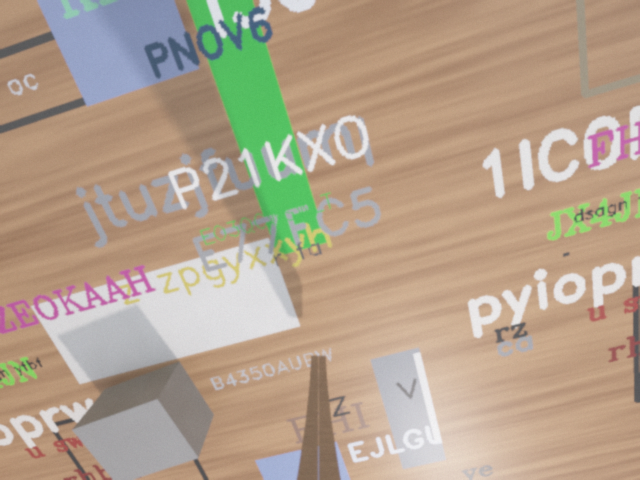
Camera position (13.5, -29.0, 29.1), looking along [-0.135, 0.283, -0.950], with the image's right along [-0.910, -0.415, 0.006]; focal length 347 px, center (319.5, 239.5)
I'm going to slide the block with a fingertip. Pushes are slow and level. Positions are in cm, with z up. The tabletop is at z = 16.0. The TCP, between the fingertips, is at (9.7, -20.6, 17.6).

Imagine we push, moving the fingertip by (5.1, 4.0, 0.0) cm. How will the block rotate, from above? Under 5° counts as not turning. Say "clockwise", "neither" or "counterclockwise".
counterclockwise
